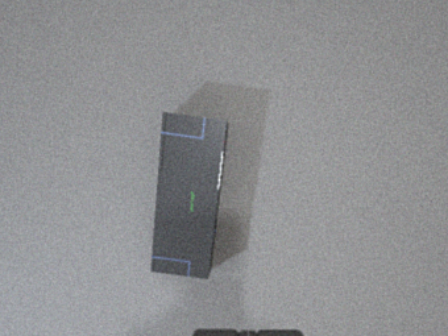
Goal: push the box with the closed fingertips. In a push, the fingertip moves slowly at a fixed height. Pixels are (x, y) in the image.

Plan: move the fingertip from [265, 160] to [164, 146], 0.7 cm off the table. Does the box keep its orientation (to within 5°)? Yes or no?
No

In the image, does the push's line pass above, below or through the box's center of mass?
Above it

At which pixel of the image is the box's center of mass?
[189, 198]

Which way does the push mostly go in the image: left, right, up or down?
left
